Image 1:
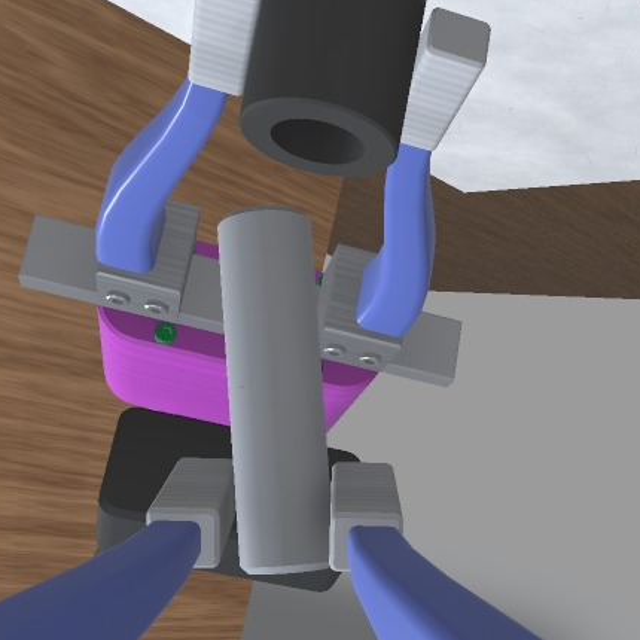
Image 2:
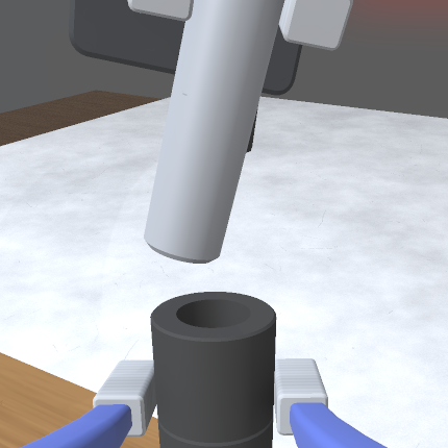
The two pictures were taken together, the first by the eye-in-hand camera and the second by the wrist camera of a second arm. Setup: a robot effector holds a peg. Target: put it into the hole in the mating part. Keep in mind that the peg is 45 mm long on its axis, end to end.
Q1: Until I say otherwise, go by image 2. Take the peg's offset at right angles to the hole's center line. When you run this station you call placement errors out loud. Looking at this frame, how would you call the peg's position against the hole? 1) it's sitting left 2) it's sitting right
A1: 1

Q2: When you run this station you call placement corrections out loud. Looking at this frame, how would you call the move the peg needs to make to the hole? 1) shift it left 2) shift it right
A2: 2

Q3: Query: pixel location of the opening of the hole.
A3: (213, 312)

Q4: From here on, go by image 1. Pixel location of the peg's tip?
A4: (264, 218)

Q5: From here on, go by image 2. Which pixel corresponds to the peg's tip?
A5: (180, 251)

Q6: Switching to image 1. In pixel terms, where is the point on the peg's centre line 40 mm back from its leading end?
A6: (285, 531)

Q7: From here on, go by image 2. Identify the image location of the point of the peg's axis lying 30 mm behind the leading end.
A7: (228, 38)

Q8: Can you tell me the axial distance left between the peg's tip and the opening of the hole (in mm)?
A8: 10.9 mm

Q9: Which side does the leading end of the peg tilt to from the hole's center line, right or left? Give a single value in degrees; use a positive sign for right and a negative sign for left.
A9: -15

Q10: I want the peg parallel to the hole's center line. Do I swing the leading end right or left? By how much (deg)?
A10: right, 15 degrees

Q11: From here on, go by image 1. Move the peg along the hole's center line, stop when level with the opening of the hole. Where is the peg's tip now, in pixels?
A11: (280, 137)

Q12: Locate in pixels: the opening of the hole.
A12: (317, 142)

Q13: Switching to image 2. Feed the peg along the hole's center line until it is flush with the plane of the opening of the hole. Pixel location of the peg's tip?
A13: (184, 316)

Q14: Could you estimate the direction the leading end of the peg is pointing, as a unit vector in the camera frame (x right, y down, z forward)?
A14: [-0.26, 0.86, 0.44]

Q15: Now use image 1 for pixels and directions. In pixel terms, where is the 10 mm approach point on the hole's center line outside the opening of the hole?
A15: (303, 217)

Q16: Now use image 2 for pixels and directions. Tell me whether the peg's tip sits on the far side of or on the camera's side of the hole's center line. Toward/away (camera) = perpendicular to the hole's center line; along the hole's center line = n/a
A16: camera's side

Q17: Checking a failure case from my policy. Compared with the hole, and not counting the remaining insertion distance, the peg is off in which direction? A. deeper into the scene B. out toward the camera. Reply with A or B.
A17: B

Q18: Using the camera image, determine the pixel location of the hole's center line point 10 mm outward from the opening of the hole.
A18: (212, 253)

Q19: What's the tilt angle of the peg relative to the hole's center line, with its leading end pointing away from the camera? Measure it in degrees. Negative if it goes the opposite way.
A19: 0

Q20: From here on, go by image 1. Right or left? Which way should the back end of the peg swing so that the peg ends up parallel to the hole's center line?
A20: left

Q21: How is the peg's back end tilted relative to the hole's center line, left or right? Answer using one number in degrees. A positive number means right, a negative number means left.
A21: 15
